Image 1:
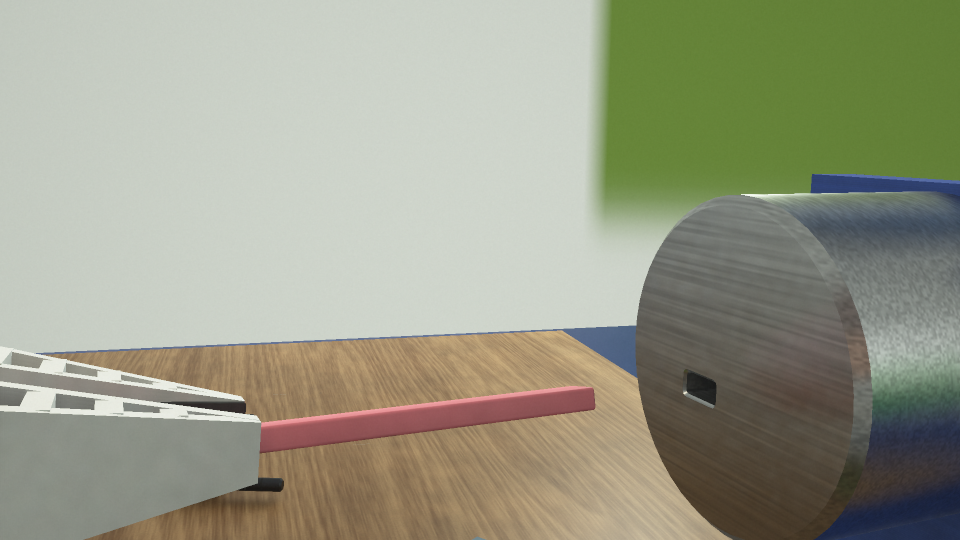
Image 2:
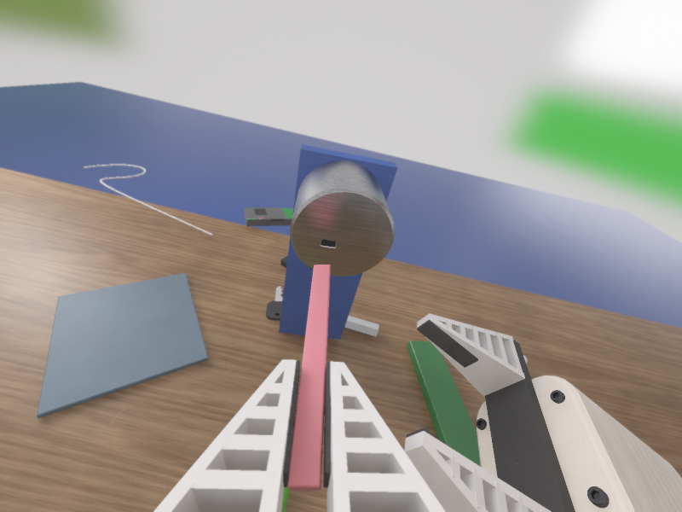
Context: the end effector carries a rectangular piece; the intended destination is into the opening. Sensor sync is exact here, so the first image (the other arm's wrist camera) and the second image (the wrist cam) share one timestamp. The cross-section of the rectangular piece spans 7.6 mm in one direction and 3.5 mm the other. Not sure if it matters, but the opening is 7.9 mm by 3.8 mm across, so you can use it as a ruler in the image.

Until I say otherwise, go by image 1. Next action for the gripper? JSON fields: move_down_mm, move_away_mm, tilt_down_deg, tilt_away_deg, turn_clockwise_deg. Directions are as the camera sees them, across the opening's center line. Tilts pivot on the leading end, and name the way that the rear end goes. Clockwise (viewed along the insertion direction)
{"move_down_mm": 0.7, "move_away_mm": -2.8, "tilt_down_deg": 0, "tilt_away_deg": -2, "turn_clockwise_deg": 14}

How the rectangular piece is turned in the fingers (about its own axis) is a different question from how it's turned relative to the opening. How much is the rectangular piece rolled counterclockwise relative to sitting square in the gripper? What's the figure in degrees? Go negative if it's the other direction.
+8.0

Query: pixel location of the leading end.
[584, 397]

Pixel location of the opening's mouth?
[699, 388]

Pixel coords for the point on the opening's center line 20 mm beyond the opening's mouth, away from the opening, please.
[590, 401]

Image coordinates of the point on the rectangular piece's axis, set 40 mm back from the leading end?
[329, 429]

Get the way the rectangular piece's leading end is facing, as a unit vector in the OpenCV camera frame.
[0.93, -0.06, 0.36]

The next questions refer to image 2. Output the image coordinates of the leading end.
[322, 267]

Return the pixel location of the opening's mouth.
[328, 243]

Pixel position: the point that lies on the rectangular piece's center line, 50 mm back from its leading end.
[314, 366]

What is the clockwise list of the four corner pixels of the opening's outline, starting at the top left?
[321, 239], [336, 242], [335, 247], [320, 245]

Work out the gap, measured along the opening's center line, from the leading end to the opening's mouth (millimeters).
19.6 mm

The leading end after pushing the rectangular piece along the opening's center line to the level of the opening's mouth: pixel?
[323, 243]

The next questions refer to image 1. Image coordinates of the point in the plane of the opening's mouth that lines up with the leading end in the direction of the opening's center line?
[688, 385]

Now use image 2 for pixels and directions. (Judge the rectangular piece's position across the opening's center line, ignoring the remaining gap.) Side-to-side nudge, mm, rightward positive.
2.8 mm
